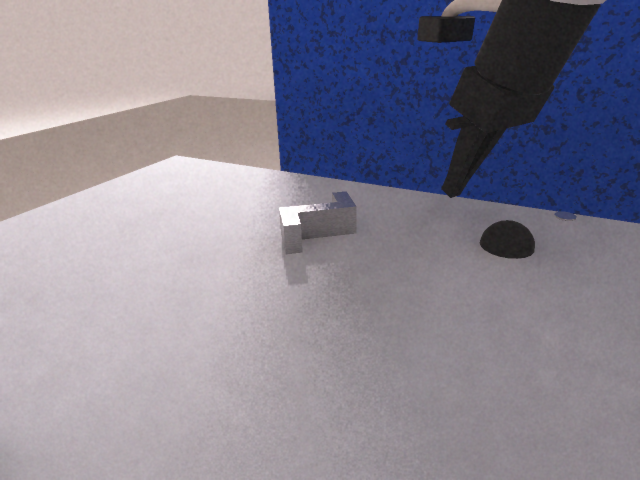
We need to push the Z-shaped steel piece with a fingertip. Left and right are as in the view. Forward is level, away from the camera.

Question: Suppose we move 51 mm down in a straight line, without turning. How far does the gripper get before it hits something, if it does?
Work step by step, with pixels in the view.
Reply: Path of the gripper's tip: [450, 191] to [446, 231]
Height above the table: 23 mm to -29 mm
After 21 mm, a finger hits the table at [458, 210].
Answer: About 21 mm
